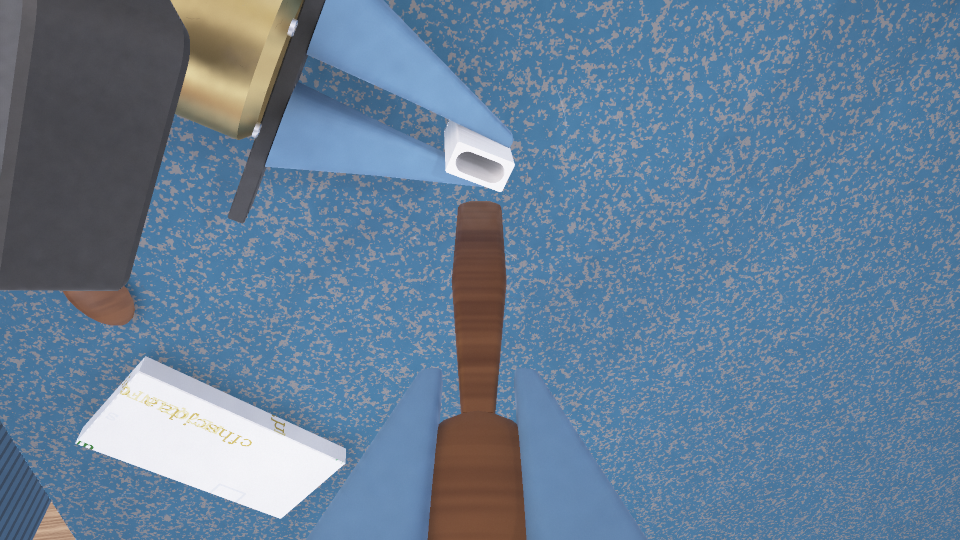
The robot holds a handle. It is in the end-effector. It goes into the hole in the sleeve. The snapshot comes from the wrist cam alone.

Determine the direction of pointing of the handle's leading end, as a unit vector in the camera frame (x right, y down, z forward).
[0.00, -0.50, 0.87]

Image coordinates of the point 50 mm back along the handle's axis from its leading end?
(479, 281)

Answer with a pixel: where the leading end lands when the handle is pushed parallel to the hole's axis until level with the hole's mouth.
(477, 186)

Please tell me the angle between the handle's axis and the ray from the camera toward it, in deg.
24°

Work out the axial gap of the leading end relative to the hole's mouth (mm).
14.6 mm

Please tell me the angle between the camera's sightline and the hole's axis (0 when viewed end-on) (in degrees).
24°

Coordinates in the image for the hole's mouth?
(480, 167)

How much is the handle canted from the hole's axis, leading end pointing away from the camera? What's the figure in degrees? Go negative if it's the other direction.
4

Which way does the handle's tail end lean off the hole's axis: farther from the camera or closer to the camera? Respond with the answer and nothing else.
Closer

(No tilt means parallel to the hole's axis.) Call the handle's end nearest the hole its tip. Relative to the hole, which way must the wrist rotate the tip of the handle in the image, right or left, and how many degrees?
Left, 3 degrees

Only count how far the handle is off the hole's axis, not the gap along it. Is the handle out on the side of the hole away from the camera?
Yes

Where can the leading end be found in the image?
(479, 204)

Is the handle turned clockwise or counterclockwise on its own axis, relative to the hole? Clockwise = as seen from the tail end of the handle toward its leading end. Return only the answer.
Counterclockwise

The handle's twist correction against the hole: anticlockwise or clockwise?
The twist correction is clockwise.

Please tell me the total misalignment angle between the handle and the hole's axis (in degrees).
5°
